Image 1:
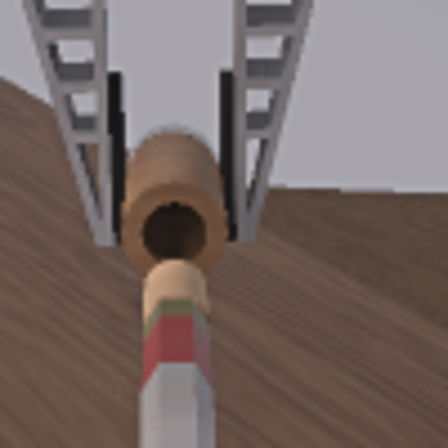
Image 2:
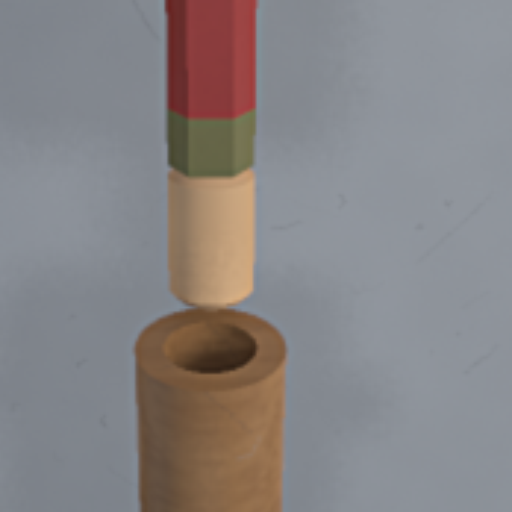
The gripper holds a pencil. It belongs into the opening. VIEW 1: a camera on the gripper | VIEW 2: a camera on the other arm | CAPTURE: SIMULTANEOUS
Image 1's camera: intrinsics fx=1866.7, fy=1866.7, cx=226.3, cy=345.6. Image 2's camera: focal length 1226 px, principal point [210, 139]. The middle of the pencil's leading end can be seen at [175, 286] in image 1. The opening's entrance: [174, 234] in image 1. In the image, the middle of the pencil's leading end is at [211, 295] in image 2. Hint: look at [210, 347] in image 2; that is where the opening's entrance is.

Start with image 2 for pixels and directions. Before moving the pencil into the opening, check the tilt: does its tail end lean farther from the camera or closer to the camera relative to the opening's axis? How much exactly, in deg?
5.6° farther
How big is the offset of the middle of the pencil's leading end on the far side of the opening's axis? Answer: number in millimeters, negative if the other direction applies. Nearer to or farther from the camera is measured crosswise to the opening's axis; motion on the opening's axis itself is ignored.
7
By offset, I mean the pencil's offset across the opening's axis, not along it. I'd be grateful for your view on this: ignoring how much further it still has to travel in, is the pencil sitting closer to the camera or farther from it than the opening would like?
farther
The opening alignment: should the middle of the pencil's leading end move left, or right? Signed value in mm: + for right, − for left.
0
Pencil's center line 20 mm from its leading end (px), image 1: [176, 344]
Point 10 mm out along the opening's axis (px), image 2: [210, 252]
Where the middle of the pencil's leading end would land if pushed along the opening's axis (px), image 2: [211, 308]
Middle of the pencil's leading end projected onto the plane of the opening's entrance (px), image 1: [175, 283]
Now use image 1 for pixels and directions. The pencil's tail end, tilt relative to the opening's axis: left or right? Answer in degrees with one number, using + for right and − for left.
0.0
